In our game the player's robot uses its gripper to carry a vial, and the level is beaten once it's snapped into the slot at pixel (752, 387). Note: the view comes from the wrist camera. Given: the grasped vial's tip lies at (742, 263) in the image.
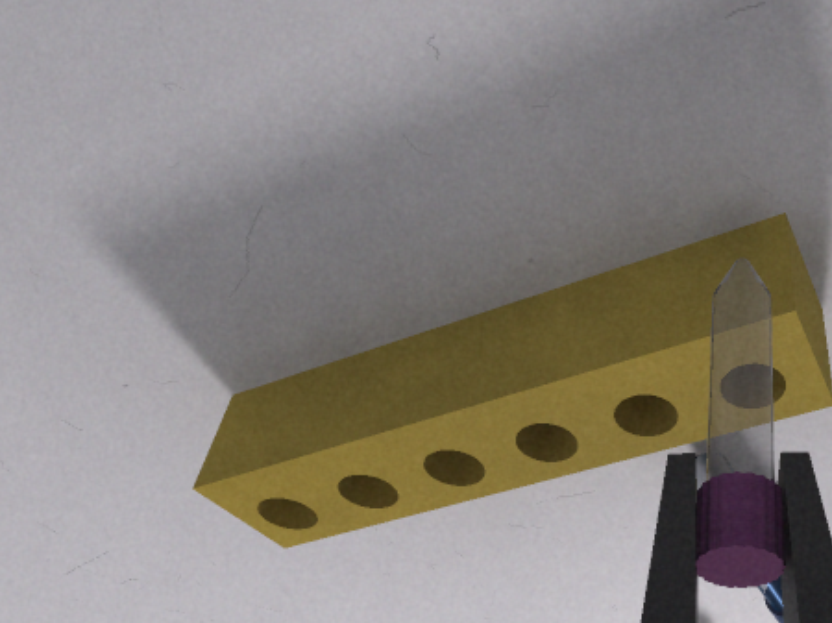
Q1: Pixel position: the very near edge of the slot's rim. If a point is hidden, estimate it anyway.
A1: (751, 363)
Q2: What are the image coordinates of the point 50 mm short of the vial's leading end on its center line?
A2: (740, 492)
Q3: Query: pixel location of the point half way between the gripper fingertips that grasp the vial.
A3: (737, 475)
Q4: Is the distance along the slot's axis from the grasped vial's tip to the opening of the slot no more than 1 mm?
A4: yes
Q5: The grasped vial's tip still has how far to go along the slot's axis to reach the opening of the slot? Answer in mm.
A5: 0 mm
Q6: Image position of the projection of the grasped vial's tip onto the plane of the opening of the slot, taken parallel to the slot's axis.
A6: (742, 262)
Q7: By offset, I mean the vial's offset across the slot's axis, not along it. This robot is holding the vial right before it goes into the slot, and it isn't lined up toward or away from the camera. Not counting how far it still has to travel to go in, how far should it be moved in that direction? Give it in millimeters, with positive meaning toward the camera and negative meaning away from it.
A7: -34 mm
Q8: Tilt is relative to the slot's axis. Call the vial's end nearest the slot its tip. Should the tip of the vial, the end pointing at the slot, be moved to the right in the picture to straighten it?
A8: No
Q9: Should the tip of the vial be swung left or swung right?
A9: It should be swung left.
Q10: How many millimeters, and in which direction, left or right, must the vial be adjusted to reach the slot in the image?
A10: 1 mm, right
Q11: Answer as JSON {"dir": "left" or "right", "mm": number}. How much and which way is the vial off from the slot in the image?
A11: {"dir": "left", "mm": 1}
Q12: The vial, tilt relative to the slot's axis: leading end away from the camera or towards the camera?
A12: towards
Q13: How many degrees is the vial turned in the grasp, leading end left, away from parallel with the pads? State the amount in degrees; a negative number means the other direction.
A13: -2
